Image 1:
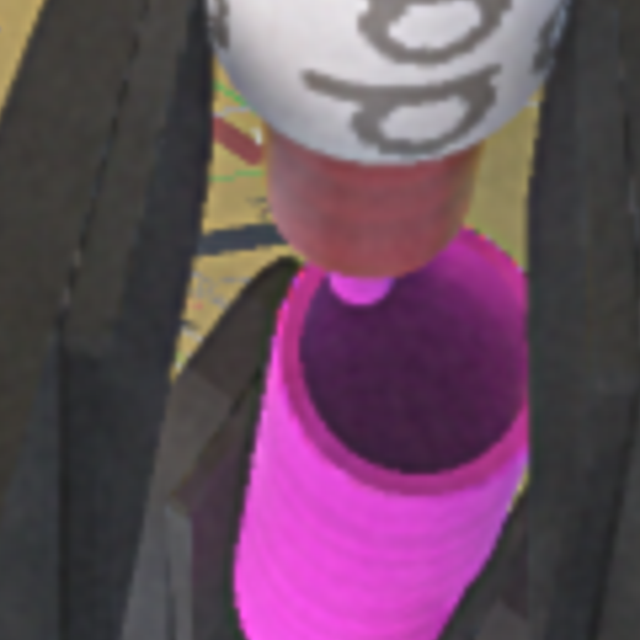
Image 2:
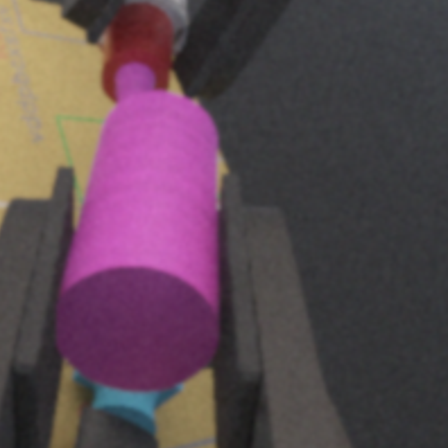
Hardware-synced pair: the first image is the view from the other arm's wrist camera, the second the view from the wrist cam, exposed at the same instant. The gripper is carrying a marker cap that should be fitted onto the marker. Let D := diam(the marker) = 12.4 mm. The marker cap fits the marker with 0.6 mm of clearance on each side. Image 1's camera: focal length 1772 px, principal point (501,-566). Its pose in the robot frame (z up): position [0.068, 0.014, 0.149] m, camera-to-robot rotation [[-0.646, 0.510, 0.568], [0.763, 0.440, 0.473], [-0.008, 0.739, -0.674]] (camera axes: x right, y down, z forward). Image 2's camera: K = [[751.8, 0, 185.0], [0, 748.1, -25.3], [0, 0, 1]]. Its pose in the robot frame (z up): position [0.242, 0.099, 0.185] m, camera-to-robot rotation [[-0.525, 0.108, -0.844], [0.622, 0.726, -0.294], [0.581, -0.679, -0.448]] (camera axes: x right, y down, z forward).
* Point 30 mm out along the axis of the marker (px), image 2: (116,275)
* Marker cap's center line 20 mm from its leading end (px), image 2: (146,237)
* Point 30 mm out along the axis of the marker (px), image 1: (342,481)

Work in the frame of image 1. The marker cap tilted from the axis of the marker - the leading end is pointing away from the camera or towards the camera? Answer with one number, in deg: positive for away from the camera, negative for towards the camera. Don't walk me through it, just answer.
1
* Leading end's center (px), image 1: (417,348)
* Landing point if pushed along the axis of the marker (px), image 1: (422,309)
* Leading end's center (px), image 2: (158,141)
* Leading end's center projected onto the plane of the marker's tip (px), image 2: (159,121)
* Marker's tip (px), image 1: (361,271)

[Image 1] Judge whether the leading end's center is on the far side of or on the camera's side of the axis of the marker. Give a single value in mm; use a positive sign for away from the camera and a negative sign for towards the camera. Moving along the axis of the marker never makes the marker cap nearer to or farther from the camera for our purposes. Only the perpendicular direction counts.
-1.8

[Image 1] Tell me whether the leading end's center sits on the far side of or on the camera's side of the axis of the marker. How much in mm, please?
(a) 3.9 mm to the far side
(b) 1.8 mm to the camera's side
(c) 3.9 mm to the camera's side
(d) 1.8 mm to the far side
b

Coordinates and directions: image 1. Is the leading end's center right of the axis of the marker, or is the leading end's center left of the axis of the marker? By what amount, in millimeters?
3.7 mm right

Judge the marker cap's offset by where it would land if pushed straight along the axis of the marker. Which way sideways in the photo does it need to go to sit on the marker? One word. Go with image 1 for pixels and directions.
left
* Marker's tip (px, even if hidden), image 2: (131,119)
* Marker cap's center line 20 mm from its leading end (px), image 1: (376,489)
